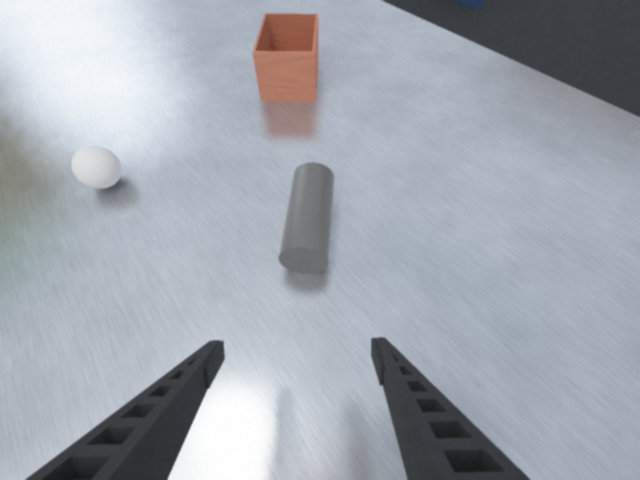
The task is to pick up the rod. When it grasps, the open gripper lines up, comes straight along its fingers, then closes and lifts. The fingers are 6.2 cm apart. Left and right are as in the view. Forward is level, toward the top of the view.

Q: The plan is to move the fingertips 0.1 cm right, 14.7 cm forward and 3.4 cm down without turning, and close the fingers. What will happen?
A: The fingers miss it, and close on air.

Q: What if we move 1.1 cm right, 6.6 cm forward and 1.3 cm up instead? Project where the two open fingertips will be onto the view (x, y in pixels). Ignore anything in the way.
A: (262, 209) and (385, 207)

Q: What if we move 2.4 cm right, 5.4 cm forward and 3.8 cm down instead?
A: (293, 278) and (395, 276)
